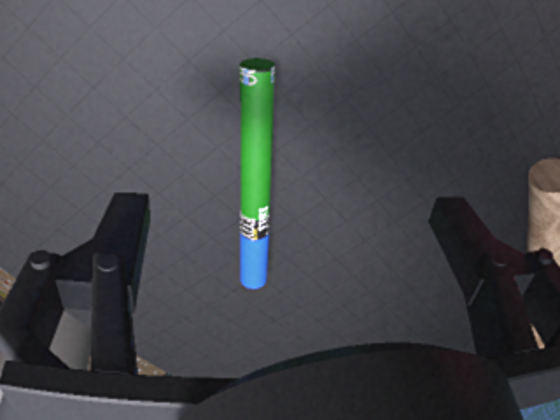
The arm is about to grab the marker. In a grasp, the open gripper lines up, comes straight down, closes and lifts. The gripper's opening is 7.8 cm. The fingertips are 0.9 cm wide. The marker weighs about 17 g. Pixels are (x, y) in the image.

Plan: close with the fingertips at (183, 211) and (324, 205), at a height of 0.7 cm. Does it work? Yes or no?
Yes
